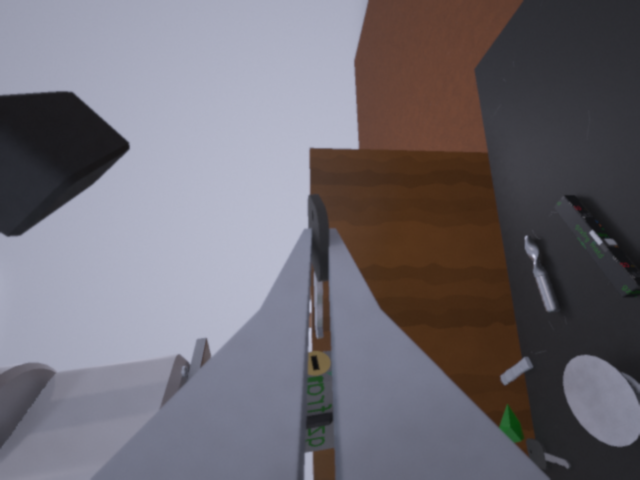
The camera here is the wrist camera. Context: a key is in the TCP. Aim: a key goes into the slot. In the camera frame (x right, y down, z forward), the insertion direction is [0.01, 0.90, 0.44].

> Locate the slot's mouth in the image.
(315, 362)
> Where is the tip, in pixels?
(319, 336)
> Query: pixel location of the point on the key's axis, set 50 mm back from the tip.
(317, 226)
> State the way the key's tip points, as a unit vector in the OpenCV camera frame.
[0.01, 0.90, 0.44]
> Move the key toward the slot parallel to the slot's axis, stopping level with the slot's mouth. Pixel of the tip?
(319, 362)
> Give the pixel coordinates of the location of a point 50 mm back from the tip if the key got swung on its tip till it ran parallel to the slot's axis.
(317, 226)
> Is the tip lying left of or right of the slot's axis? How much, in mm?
right, 2.1 mm
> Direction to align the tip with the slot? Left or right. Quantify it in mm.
left, 2.1 mm
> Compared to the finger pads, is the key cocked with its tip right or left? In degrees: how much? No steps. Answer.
right, 1°
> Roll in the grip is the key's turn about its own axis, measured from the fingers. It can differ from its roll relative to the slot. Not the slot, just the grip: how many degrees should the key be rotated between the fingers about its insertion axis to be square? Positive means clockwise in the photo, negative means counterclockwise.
10°
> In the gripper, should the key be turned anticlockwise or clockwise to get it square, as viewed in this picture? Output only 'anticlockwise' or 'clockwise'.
clockwise
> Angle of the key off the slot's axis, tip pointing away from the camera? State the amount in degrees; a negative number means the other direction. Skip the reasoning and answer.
0
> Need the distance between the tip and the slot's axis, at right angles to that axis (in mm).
2.1 mm
